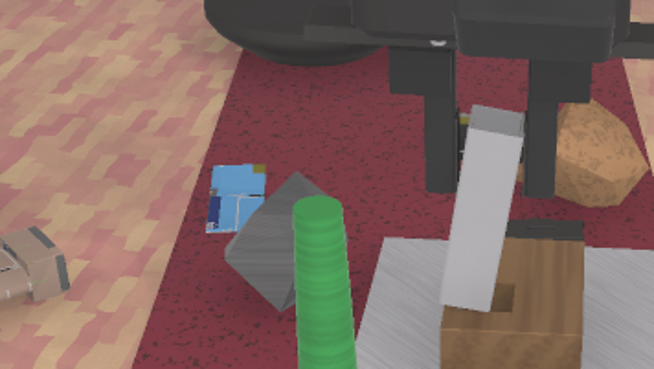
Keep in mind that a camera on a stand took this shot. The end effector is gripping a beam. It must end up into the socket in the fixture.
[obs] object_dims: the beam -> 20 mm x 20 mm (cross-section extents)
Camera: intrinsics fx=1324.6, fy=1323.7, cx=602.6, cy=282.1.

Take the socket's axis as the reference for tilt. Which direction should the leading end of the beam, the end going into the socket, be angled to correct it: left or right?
right

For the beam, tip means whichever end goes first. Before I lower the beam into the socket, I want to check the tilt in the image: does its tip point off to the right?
No

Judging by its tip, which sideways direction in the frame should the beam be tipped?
Right

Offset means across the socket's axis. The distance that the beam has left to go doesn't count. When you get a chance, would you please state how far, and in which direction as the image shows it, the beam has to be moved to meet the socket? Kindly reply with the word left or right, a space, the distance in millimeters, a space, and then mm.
right 8 mm

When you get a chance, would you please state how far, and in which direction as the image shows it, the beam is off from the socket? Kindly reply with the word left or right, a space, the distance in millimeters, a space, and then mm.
left 8 mm

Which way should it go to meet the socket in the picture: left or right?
Right

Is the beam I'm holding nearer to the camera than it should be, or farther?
It's nearer than it should be.
